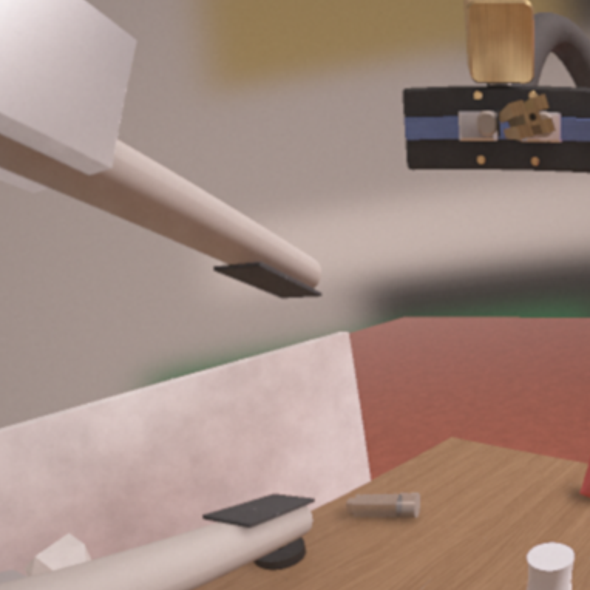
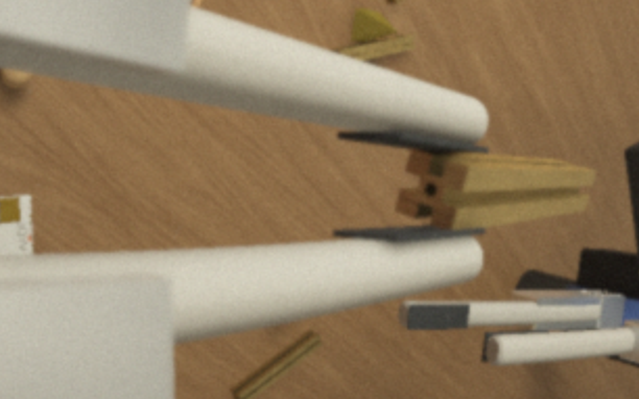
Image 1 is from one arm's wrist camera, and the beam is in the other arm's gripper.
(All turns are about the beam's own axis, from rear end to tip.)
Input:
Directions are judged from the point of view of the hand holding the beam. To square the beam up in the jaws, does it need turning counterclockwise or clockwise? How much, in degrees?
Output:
counterclockwise, 15.5°
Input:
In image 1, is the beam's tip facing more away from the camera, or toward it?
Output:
toward
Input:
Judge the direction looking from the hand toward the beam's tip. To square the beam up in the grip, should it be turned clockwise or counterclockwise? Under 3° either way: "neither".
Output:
counterclockwise
